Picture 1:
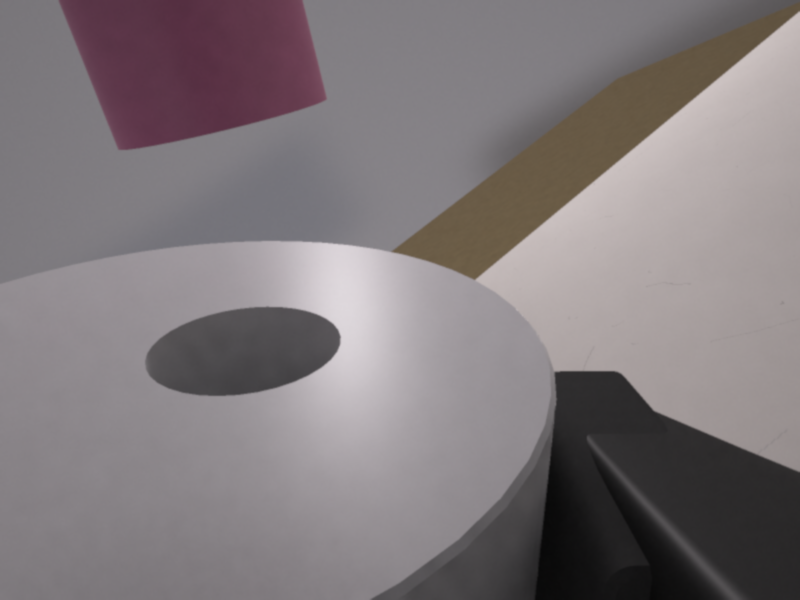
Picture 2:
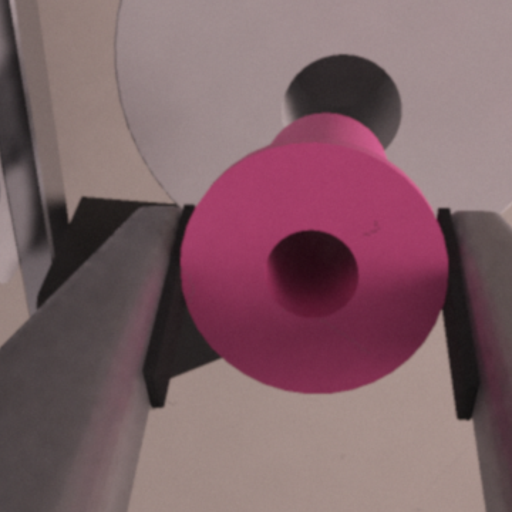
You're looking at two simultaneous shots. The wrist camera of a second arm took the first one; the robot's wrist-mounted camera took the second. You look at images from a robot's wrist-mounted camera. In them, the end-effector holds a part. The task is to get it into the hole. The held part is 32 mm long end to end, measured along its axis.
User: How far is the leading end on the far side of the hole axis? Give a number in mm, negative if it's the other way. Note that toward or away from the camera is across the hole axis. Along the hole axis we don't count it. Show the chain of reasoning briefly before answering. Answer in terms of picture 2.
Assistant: Picture 2: leading end at (324, 176), hole at (341, 113)
Picture 1: leading end at (225, 122), hole at (246, 344)
Let g be the gap along the axis, d the offset away from picture 2's camera, and s the offset to the right in picture 2
s ≈ -1.9 mm
In picture 2 it looks 7.1 mm out along the axis: 0.33 g + 0.94 d + 0.03 s = 7.1
In picture 1 it looks 15.5 mm out along the axis: 0.9 g - 0.12 d + 0.43 s = 15.5
Solving: g = 18.3 mm, d = 1.2 mm
Final answer: 1.2
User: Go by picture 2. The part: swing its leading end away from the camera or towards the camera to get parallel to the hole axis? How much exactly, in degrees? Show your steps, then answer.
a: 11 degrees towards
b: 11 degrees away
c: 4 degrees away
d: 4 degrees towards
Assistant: If it were straight, the part would be seen about 24° from end-on
It's seen about 13° from end-on
Its rear end leans 24 - 13 = 11° towards the camera, so its leading end points away from the camera
Final answer: a
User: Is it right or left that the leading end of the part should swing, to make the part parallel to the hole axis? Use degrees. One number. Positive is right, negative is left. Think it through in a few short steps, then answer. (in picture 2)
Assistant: Leading end at (324, 176)
30 mm back along its center line: (312, 263)
If it were straight, that would be at (319, 330)
The difference has a component of 6.4 px left
At about 12.97 px/mm, that's 6.4 / 12.97 = 0.5 mm
Its rear end leans asin(0.5 / 30) = 1° that way, so its leading end points right
Final answer: -1
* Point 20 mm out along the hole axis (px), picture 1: (213, 95)
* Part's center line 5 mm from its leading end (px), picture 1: (201, 45)
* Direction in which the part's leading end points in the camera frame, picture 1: [0.20, 0.89, 0.40]
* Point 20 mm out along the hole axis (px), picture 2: (342, 172)
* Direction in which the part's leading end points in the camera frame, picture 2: [0.12, -0.29, 0.95]
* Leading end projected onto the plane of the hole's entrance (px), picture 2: (327, 121)
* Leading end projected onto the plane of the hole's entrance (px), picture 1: (255, 355)
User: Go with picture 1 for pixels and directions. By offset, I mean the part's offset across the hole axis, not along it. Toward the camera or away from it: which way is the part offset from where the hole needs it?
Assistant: Toward
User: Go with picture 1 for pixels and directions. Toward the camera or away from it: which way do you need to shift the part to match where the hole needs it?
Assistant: Away
